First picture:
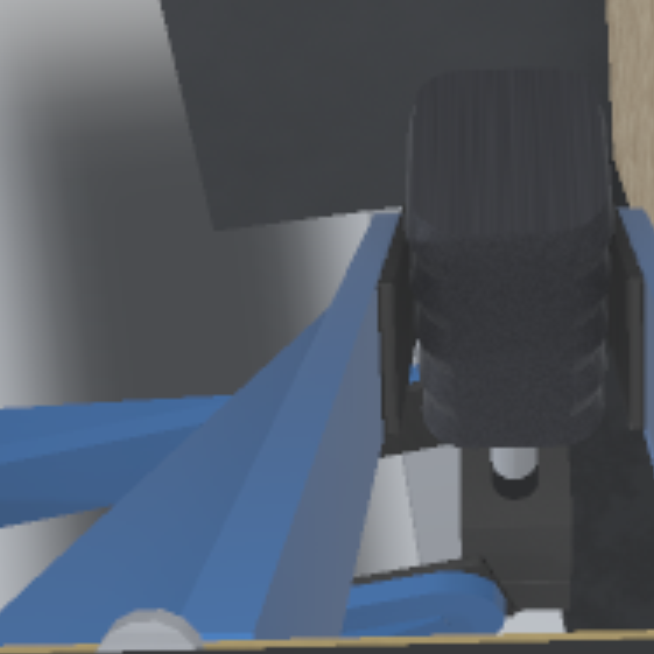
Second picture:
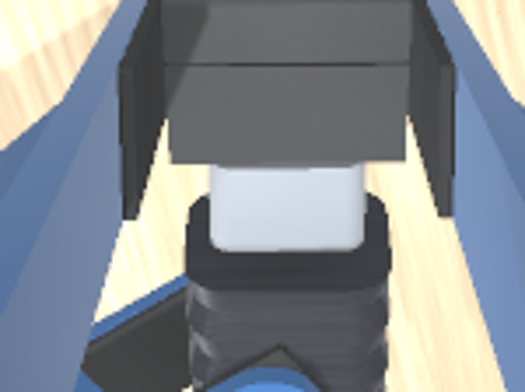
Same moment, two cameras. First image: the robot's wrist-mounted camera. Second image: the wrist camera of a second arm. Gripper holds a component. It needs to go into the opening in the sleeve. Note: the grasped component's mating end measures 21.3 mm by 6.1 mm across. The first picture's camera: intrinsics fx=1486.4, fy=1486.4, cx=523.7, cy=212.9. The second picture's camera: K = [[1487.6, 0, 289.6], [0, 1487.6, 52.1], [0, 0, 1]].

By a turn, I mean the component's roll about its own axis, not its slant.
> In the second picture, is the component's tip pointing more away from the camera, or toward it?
Toward
